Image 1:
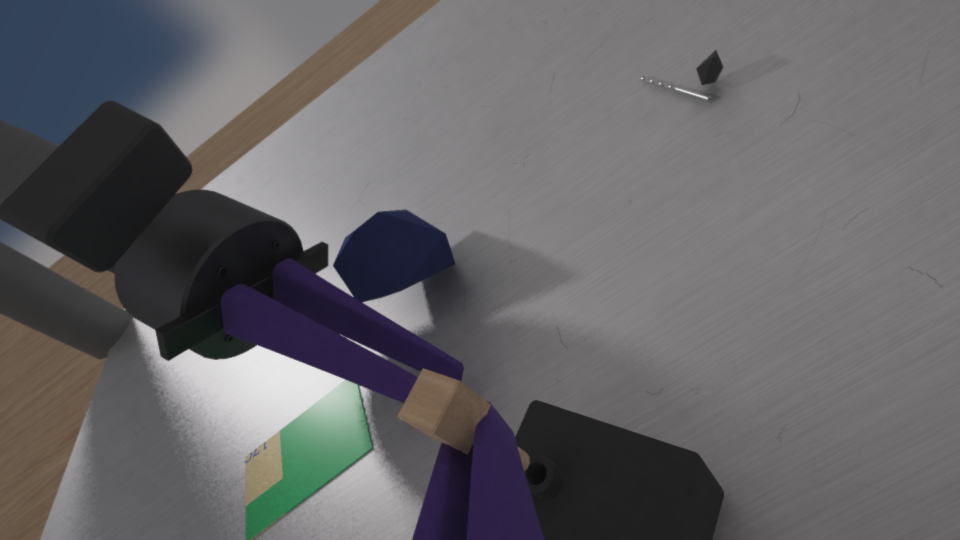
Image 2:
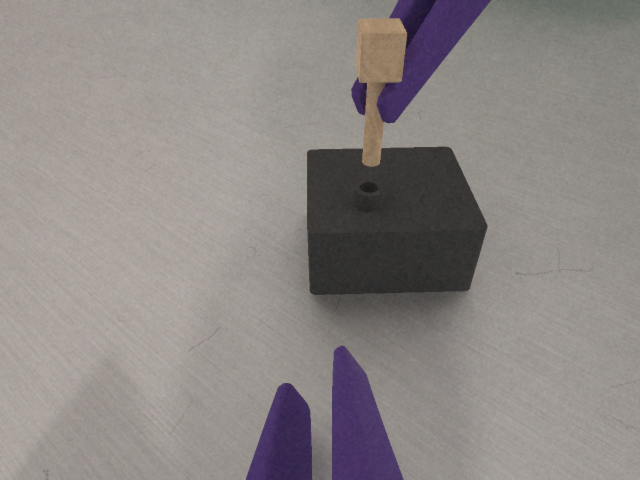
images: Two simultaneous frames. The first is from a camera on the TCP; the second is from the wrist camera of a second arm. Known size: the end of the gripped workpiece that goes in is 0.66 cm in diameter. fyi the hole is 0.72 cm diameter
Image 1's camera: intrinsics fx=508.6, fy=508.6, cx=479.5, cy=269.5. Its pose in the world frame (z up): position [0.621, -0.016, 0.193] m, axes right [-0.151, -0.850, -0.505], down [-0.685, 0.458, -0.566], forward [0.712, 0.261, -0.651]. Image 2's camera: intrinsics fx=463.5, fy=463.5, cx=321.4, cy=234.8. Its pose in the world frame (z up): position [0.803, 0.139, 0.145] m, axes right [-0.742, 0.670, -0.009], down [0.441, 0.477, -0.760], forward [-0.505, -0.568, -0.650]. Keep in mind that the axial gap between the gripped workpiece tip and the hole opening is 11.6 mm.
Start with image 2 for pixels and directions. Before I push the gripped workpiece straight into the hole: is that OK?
Yes. It's lined up and straight, so slide it straight in.
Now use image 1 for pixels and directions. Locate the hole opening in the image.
(536, 473)
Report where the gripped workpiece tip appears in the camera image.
(519, 462)
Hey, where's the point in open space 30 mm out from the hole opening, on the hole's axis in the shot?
(489, 440)
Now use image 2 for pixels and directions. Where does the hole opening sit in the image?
(369, 187)
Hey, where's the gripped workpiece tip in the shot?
(371, 161)
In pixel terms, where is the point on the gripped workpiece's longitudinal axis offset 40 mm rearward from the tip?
(379, 53)
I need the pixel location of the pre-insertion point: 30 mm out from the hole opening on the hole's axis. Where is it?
(374, 115)
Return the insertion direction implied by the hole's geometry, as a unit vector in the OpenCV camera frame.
[0.01, 0.76, 0.65]
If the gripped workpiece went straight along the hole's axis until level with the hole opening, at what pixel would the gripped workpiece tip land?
(369, 187)
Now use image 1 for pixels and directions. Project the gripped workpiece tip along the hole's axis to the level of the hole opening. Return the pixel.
(536, 473)
